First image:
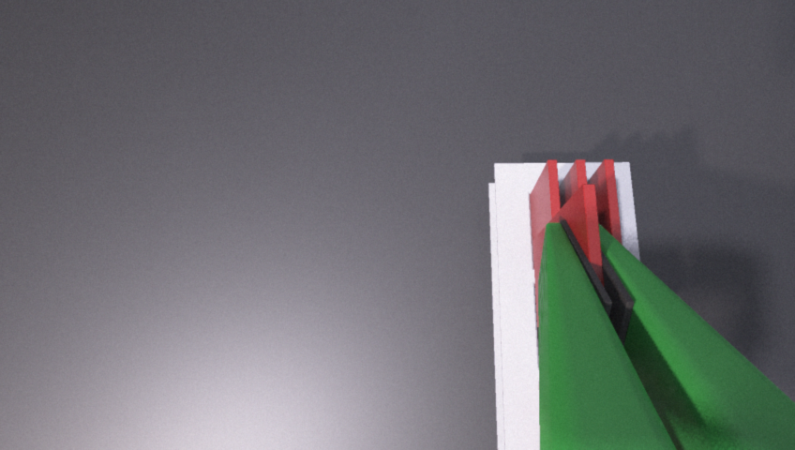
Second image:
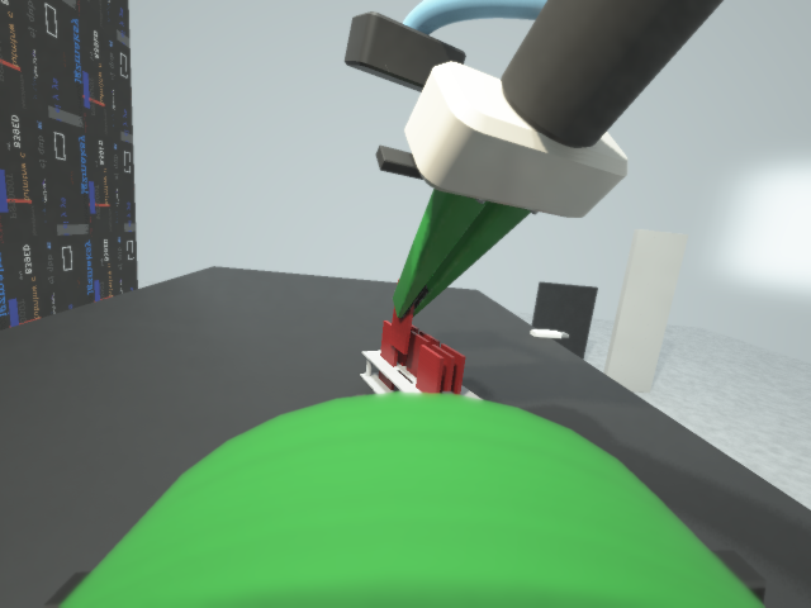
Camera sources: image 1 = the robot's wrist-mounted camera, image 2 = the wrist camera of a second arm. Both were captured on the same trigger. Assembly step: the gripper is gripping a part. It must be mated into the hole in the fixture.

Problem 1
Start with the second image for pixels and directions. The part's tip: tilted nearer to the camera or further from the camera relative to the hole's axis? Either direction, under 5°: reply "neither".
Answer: neither
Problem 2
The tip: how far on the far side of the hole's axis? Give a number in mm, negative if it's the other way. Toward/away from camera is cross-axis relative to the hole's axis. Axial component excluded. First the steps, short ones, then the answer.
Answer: The second image: tip at (397, 348), hole at (405, 375)
The first image: tip at (539, 283), hole at (541, 323)
Let g be the gap along the axis, d the offset away from the second image's camera, and s the offset to the right in the second image
s ≈ -7.9 mm
In the second image it looks 19.0 mm out along the axis: 0.93 g + 0.37 d + 0.01 s = 19.0
In the first image it looks 5.5 mm out along the axis: 0.22 g + 0.81 d + 0.54 s = 5.5
Solving: g = 17.6 mm, d = 7.3 mm
Answer: 7.3
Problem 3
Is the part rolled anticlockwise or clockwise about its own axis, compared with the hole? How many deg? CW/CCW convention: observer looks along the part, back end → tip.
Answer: 0°
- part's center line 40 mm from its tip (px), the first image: (580, 252)
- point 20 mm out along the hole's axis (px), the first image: (555, 316)
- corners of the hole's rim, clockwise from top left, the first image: (534, 283), (544, 283), (549, 366), (539, 366)
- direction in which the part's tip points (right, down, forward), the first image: [0.01, 0.28, 0.96]
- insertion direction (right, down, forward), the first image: [0.06, 0.28, 0.96]
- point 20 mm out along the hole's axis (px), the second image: (408, 349)
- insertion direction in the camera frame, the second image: [-0.10, 0.97, 0.20]
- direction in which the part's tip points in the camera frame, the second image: [-0.14, 0.97, 0.18]
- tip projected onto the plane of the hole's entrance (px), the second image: (395, 370)
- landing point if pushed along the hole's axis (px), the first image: (529, 292)
